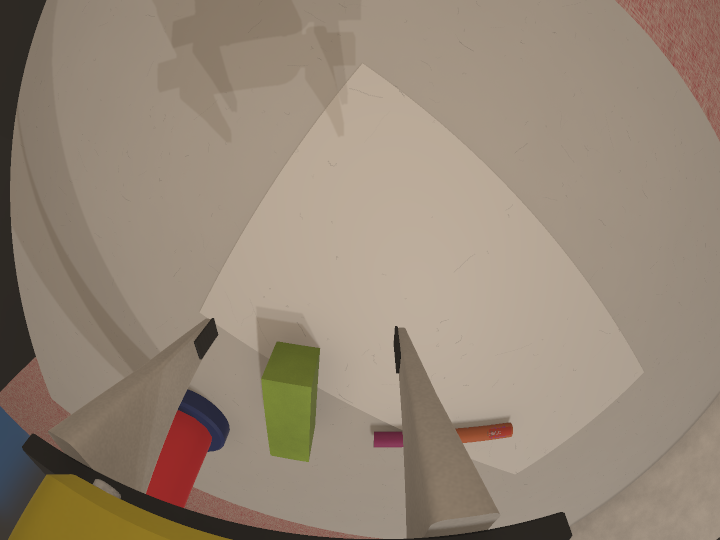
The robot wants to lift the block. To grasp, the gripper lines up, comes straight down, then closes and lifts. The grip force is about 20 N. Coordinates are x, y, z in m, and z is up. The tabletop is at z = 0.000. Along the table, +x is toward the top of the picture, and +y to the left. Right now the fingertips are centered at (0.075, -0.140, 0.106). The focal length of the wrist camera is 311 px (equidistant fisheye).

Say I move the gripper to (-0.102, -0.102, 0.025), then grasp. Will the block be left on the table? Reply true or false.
false

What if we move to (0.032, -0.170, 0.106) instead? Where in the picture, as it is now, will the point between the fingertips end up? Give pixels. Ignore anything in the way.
(385, 417)

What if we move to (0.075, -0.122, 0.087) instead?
(264, 302)

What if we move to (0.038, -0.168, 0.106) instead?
(381, 407)

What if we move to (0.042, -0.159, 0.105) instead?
(357, 399)

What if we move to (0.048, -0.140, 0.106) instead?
(307, 389)

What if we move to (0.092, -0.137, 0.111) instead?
(281, 292)

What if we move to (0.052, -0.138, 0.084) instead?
(311, 346)

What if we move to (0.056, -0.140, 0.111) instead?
(303, 382)
